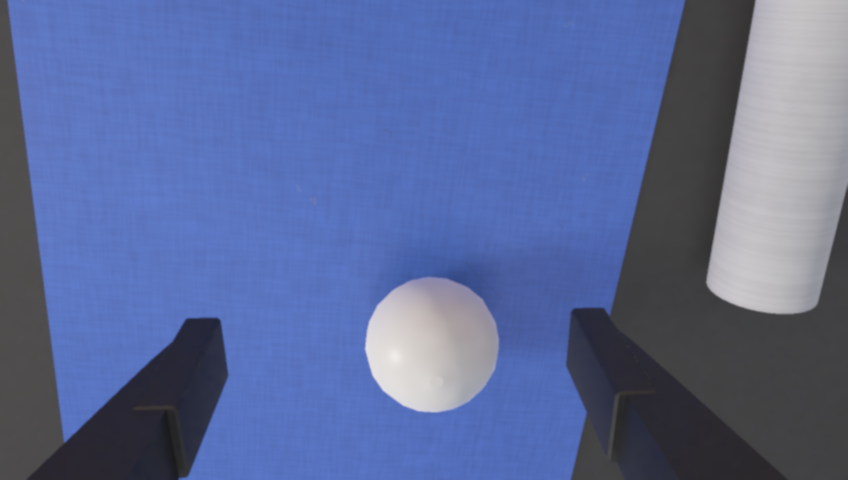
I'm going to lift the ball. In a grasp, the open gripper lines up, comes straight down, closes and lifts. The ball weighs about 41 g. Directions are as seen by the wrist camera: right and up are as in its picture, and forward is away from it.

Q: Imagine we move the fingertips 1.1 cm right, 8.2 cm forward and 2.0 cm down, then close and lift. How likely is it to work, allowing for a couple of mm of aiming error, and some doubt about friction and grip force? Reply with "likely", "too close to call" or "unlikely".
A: too close to call
